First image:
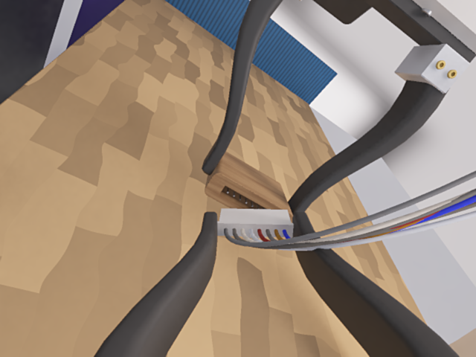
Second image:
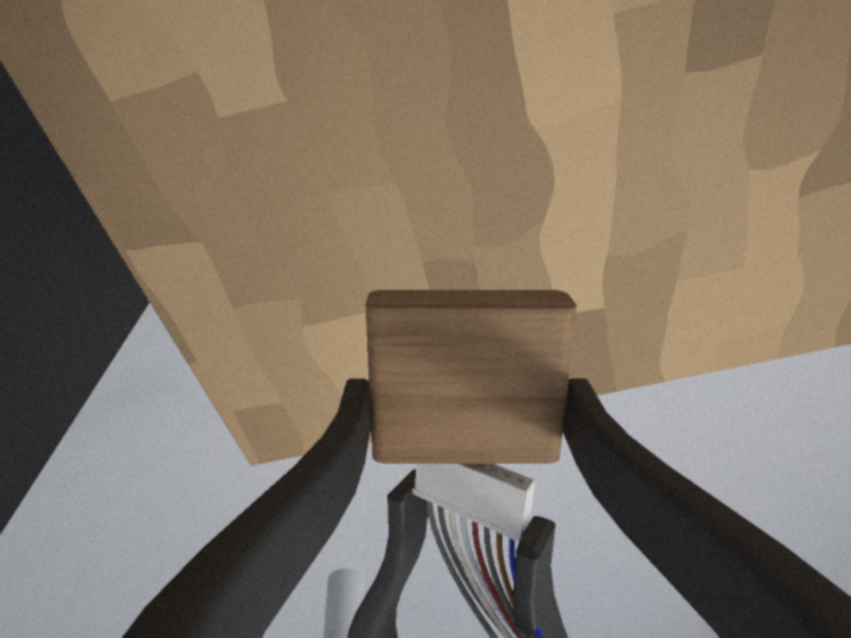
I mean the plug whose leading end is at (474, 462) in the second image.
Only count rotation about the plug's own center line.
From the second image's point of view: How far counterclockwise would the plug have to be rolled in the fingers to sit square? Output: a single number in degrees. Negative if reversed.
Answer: 0.0

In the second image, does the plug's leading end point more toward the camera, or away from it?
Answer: toward
